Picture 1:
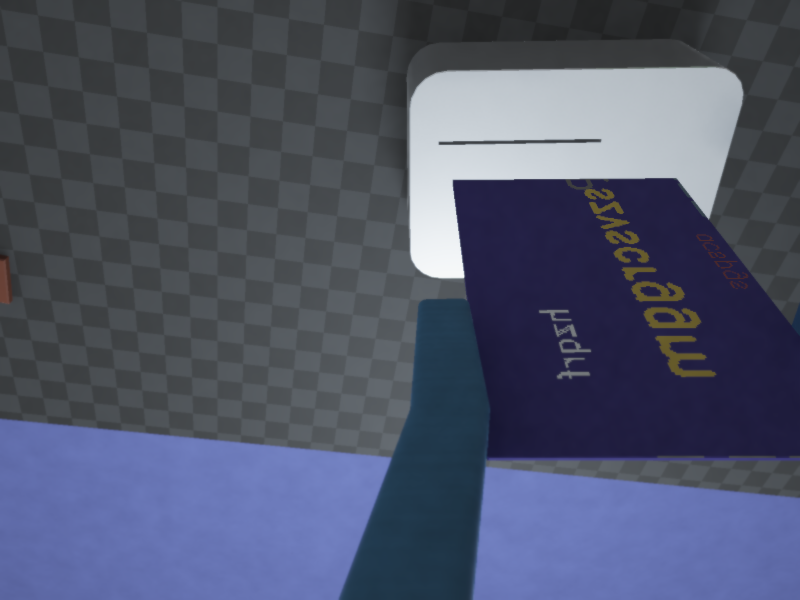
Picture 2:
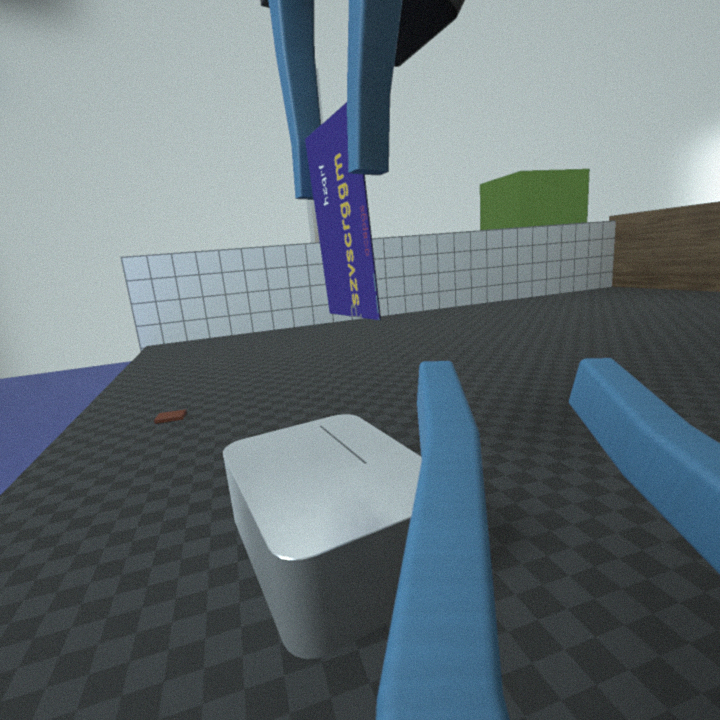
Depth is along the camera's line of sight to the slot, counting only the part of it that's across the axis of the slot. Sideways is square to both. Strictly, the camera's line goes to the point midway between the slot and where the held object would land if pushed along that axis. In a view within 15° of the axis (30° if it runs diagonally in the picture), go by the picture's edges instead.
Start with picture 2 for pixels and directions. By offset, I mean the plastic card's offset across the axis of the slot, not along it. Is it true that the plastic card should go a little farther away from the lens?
No
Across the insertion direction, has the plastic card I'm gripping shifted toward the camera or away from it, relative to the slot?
It has shifted away from the camera.
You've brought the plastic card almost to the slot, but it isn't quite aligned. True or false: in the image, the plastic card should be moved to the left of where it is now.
True
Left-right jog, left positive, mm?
11.6 mm
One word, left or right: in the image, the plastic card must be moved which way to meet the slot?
left
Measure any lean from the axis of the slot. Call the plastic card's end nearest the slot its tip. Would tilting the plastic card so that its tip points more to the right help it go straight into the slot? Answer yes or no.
no
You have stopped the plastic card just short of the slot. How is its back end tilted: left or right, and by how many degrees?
Left, 2.3°
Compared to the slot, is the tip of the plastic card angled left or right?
Right.
